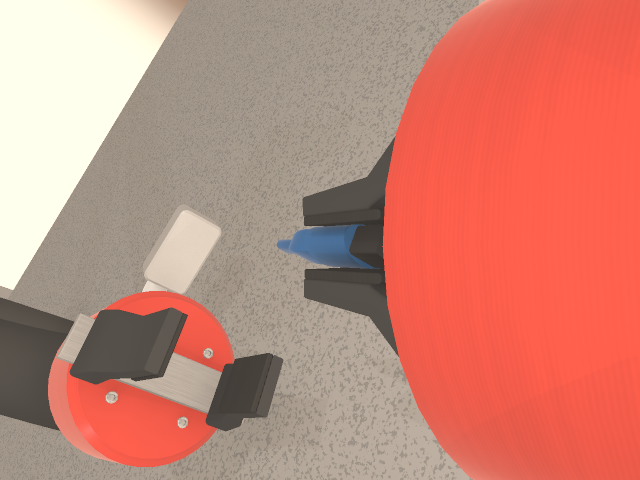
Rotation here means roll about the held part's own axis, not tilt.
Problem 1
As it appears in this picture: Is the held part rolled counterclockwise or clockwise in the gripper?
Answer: Clockwise

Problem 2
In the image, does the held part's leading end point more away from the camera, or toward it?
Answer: Away

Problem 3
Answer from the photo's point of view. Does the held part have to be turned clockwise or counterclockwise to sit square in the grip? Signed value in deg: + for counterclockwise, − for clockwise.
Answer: +25
